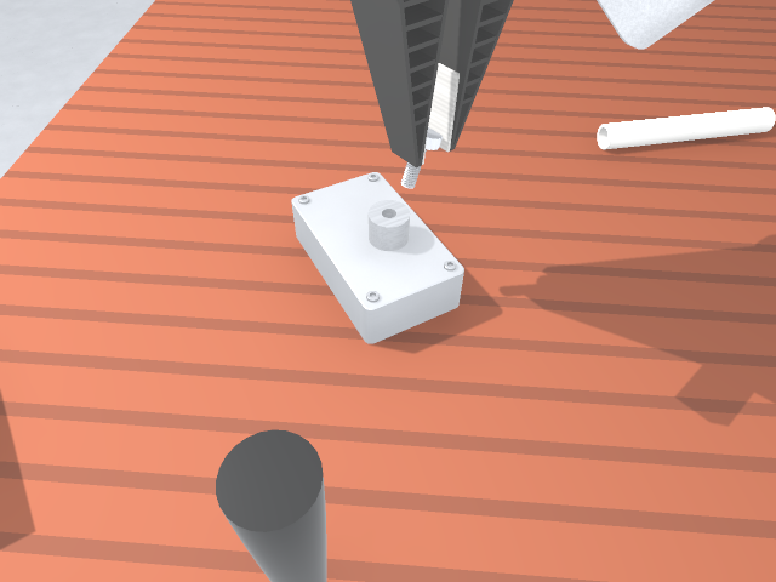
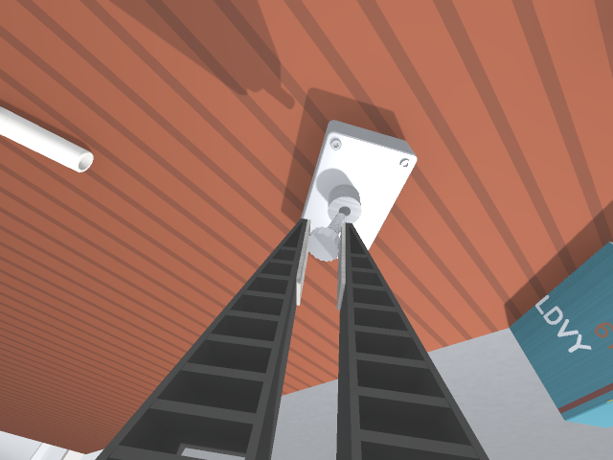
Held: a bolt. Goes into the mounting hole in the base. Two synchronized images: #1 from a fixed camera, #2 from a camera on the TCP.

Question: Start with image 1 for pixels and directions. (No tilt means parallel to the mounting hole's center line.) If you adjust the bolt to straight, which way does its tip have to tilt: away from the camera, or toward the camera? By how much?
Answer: Away from the camera, 15.0 degrees

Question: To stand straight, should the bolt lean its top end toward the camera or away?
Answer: toward

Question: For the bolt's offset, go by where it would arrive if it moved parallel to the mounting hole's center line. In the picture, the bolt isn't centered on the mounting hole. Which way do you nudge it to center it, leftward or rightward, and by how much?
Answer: Leftward, 7.3 mm

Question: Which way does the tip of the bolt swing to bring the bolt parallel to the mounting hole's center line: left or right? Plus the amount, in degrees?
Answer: Right, 14.3°

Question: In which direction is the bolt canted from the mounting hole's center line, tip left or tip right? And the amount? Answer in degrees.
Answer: Left, 14.3°

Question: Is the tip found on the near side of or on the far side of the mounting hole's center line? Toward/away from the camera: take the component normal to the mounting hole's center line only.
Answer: Near side

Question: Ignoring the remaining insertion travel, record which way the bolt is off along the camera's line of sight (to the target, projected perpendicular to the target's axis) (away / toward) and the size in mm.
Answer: Toward, 3.5 mm
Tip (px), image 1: (407, 185)
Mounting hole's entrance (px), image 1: (389, 213)
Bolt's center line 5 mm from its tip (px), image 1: (411, 174)
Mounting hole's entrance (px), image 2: (344, 211)
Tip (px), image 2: (341, 218)
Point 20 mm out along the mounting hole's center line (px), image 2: (345, 234)
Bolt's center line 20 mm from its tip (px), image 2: (325, 243)
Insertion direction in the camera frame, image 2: [0.09, -0.60, 0.80]
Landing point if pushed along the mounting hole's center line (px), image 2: (340, 199)
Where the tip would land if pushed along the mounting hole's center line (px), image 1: (405, 219)
